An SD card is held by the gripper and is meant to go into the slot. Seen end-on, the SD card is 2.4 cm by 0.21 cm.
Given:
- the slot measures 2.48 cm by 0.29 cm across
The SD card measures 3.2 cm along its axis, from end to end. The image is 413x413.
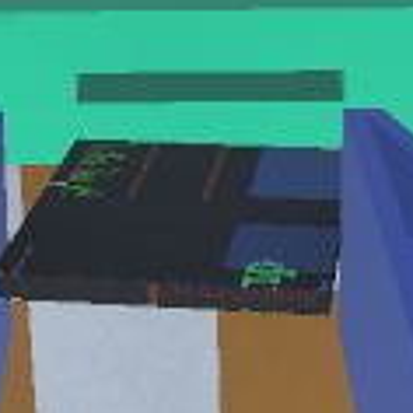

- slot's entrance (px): (210, 86)
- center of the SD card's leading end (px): (213, 154)
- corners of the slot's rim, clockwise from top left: (75, 73), (345, 70), (344, 100), (75, 103)
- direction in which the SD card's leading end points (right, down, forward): [0.17, -0.33, 0.93]
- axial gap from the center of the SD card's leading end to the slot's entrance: 12.4 mm
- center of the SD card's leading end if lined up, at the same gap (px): (213, 128)
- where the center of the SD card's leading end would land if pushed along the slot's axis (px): (210, 111)

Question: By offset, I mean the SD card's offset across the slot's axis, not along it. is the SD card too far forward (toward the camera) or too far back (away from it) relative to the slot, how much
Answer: too far back, 2.4 mm

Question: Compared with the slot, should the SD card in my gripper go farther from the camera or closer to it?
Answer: It should go closer to the camera.

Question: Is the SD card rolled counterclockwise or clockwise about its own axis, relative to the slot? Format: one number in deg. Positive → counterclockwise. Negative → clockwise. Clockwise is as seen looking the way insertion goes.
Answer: 0

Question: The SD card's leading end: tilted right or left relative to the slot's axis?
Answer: right

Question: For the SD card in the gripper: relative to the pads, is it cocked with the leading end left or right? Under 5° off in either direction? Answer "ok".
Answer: right
